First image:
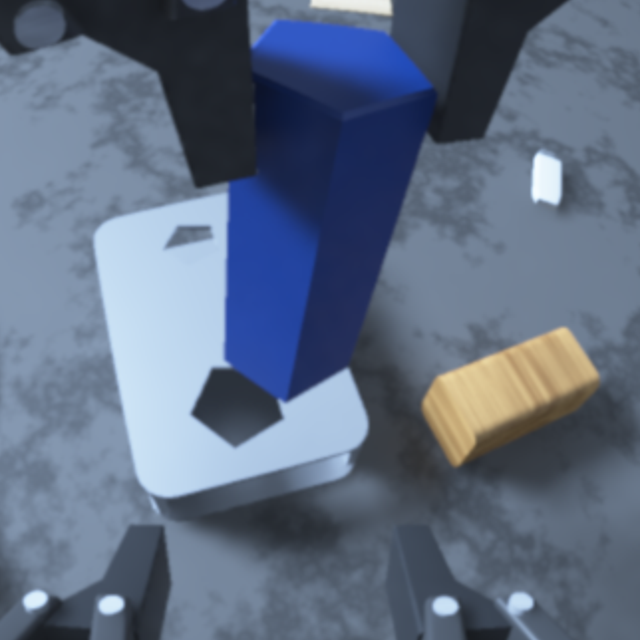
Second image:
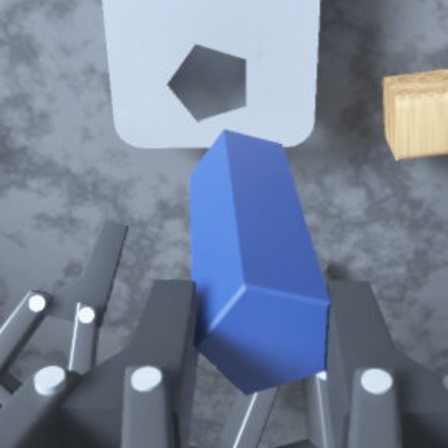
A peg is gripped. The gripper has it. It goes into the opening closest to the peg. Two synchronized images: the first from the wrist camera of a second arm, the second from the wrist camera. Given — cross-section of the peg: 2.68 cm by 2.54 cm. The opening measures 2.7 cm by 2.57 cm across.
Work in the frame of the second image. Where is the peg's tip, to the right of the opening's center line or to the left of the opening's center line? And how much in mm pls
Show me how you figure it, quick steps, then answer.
Tip at (240, 171), opening at (210, 84)
Gap along the axis ≈ 41.1 mm
Pushed straight in, it lands at (239, 113)
Its miss has a component of 30.3 px to the right
Scale that way ≈ 3.07 px/mm
Offset = 30.3 / 3.07 = 9.9 mm
Answer: 9.9 mm right

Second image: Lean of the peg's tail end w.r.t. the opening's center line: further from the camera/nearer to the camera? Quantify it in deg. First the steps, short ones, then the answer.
Tip at (240, 171)
50 mm back along its center line: (257, 276)
If it were straight, that would be at (242, 280)
The difference has a component of 3.8 px nearer to the camera
At about 3.83 px/mm, that's 3.8 / 3.83 = 1.0 mm
Its tail end leans asin(1.0 / 50) = 1° that way, so its tip points further from the camera
Answer: 1° nearer

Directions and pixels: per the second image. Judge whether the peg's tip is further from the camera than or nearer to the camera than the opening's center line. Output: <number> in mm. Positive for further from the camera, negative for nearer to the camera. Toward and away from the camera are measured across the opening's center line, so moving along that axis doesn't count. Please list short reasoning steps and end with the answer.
The second image: tip at (240, 171), opening at (210, 84)
The first image: tip at (285, 349), opening at (238, 402)
Let g be the gap along the axis, d the offset away from the second image's camera, and s the offset to the right in the second image
s ≈ 9.9 mm
In the second image it looks 23.1 mm out along the axis: 0.35 g + 0.93 d - 0.06 s = 23.1
In the first image it looks 11.0 mm out along the axis: 0.45 g - 0.88 d + 0.13 s = 11.0
Solving: g = 41.1 mm, d = 10.0 mm
Answer: 10.0

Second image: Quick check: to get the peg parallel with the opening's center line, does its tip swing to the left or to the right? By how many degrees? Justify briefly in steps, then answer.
Tip at (240, 171)
50 mm back along its center line: (257, 276)
If it were straight, that would be at (242, 280)
The difference has a component of 15.3 px to the right
At about 4.69 px/mm, that's 15.3 / 4.69 = 3.3 mm
Its tail end leans asin(3.3 / 50) = 4° that way, so its tip points to the left
Answer: 4° right

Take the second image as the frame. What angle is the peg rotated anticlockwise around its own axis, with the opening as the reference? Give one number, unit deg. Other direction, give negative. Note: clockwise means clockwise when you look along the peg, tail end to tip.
1
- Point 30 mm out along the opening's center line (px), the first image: (234, 346)
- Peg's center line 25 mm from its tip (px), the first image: (298, 275)
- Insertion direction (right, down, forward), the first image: [0.00, 0.40, 0.92]
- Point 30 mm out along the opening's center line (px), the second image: (207, 121)
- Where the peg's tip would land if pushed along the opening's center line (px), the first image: (280, 426)

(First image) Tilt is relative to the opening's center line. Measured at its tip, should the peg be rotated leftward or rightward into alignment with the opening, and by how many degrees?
Rightward, 3°

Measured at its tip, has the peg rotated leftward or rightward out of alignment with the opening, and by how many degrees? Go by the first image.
Leftward, 3°
